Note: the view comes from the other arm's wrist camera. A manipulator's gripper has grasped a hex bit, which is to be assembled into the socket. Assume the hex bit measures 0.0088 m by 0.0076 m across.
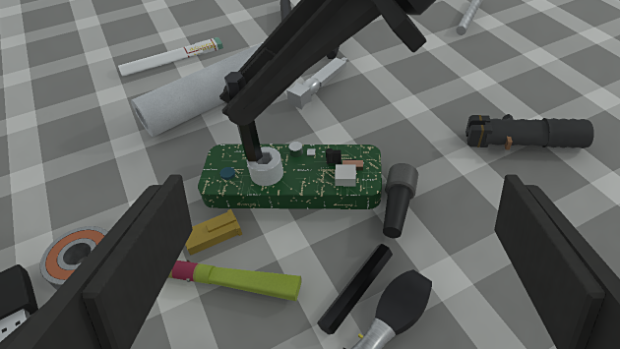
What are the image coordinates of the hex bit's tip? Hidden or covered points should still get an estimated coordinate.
(254, 157)

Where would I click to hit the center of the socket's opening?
(263, 158)

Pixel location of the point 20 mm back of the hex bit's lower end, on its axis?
(246, 127)

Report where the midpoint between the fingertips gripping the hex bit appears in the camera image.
(231, 111)

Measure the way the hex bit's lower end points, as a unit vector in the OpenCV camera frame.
[0.02, 0.65, 0.76]

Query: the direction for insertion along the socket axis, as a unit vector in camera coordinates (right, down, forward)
[0.02, 0.65, 0.76]

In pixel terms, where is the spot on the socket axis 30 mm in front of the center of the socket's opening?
(253, 111)

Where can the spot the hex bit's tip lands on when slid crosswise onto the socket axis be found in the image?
(263, 156)

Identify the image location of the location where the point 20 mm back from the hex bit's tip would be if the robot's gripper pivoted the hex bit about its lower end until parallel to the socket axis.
(246, 127)

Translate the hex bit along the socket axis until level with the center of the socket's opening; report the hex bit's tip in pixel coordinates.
(254, 159)
